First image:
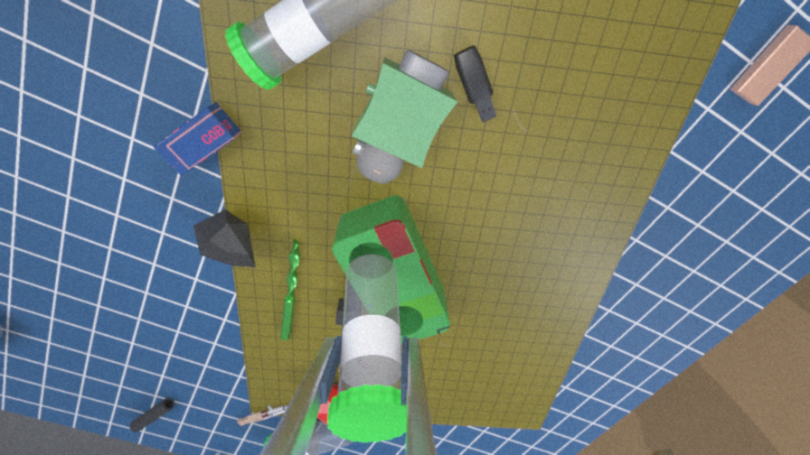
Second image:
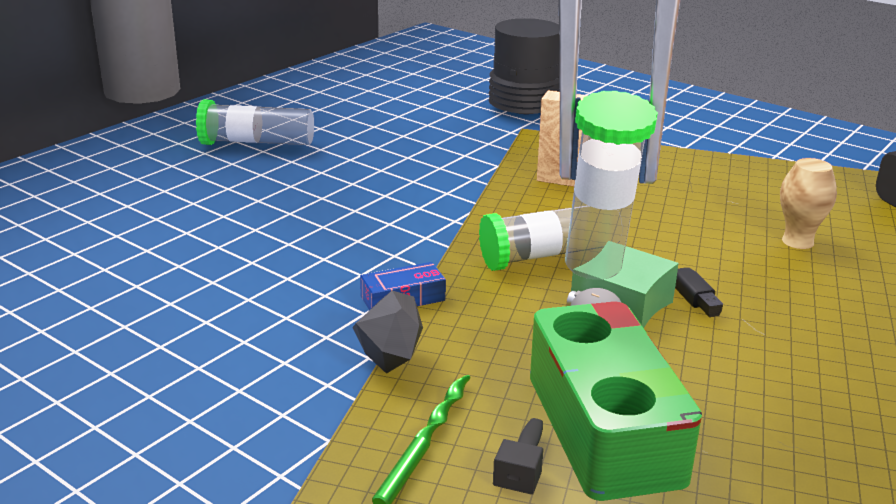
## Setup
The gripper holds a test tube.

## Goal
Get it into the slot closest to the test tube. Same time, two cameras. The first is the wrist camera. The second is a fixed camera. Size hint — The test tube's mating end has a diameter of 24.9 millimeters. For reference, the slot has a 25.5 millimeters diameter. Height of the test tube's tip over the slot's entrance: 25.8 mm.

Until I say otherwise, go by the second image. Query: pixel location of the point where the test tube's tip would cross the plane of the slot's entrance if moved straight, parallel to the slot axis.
[588, 313]
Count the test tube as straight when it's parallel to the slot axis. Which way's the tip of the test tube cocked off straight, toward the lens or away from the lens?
Away
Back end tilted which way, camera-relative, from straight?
Toward the camera.
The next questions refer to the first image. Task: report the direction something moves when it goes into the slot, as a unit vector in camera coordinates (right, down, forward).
[-0.02, -0.50, 0.86]
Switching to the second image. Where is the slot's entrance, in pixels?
[582, 327]
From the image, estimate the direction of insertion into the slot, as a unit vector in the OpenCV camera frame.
[-0.02, 0.87, 0.48]
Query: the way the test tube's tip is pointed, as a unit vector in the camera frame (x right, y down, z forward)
[-0.04, 0.79, 0.62]
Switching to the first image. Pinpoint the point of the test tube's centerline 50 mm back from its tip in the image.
[371, 359]
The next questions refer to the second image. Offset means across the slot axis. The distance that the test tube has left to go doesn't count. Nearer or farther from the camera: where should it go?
nearer
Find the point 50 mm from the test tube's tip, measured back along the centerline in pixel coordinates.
[608, 166]
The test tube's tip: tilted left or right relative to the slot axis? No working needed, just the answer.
Left
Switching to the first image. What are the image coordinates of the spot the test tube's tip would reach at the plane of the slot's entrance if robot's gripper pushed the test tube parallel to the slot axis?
[374, 243]
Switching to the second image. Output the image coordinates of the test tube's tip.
[593, 263]
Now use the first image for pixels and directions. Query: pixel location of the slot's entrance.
[370, 261]
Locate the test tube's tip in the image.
[371, 271]
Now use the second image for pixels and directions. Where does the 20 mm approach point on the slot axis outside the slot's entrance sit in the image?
[585, 287]
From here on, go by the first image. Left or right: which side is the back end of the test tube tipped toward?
Right
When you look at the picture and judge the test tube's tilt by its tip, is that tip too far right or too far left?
The tip is too far left.
